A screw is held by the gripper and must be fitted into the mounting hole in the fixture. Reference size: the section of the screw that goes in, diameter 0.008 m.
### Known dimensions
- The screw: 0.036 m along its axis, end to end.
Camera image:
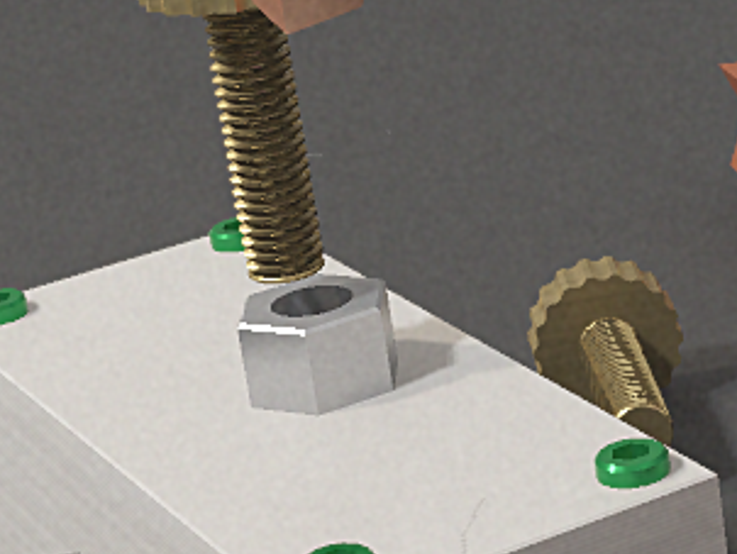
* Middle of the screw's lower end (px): (286, 270)
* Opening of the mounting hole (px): (311, 300)
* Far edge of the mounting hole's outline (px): (309, 287)
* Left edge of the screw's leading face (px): (248, 277)
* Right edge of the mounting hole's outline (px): (352, 293)
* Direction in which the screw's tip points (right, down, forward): [0.13, 0.95, 0.29]
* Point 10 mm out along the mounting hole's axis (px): (296, 206)
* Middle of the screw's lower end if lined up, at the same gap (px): (305, 264)
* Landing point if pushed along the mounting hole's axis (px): (293, 306)
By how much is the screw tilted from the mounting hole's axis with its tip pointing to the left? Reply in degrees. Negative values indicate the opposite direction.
0
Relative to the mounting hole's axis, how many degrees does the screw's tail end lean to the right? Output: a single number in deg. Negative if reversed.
0
